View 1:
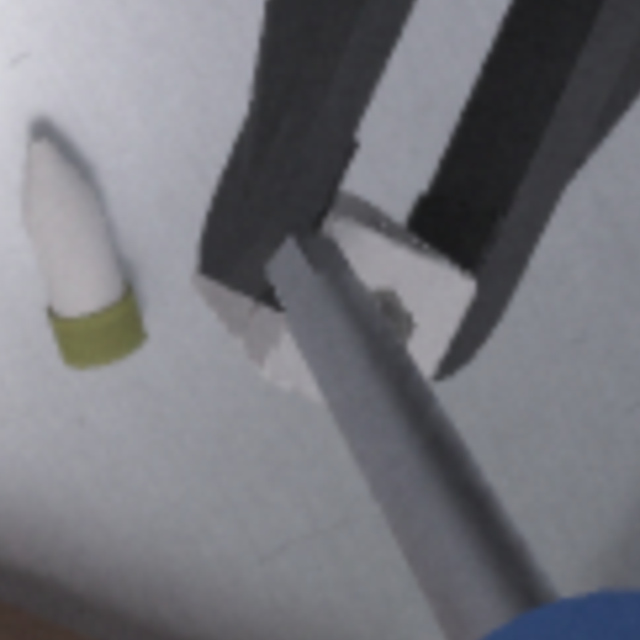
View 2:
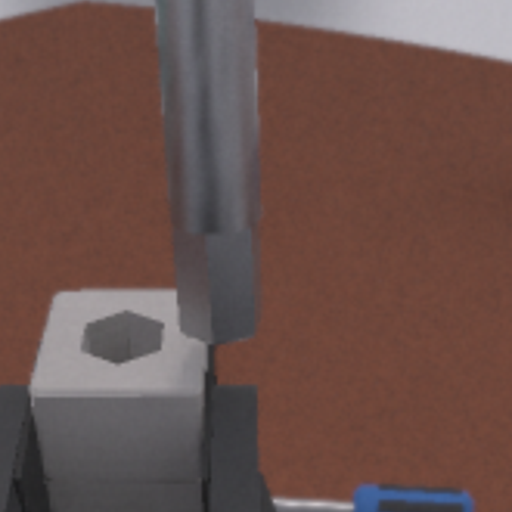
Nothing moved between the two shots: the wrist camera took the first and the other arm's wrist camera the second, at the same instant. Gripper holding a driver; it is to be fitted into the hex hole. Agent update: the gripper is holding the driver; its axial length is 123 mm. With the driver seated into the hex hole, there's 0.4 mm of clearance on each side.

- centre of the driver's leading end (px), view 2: [221, 328]
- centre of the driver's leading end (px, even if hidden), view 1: [305, 268]
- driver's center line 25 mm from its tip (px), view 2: [206, 33]
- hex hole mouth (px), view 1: [371, 329]
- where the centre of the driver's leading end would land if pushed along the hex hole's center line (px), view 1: [297, 261]

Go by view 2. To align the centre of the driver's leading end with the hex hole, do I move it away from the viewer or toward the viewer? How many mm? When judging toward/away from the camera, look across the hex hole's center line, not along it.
away, 4 mm

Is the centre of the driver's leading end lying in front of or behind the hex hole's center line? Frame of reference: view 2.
in front
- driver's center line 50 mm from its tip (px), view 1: [465, 550]
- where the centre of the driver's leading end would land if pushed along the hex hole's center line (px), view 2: [222, 354]
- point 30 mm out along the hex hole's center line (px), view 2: [96, 8]

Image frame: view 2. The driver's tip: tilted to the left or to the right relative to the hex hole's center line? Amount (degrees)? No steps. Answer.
right, 1°
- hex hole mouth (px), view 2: [122, 336]

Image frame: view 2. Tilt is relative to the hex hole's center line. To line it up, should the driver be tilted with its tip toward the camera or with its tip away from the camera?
Tilt it 8° with its tip away from the camera.

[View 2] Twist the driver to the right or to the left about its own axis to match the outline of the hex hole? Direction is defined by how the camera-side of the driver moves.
right

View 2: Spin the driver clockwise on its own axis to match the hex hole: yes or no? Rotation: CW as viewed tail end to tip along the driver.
no
